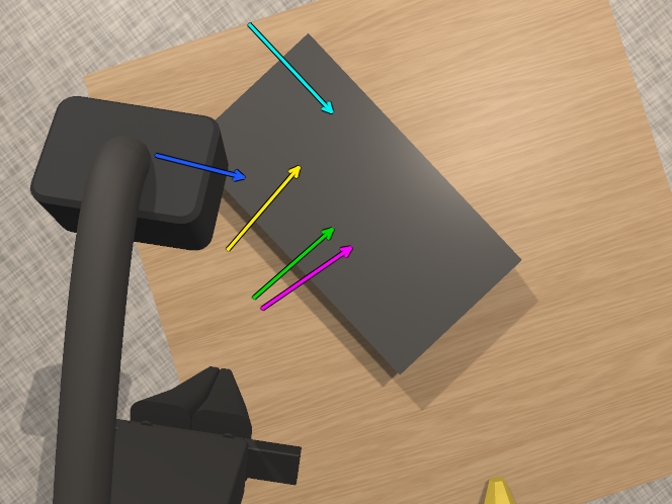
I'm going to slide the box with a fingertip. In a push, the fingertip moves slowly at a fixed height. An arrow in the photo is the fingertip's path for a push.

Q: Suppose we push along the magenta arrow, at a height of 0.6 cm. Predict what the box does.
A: It slides, and turns counterclockwise by about 15° (seen from above).
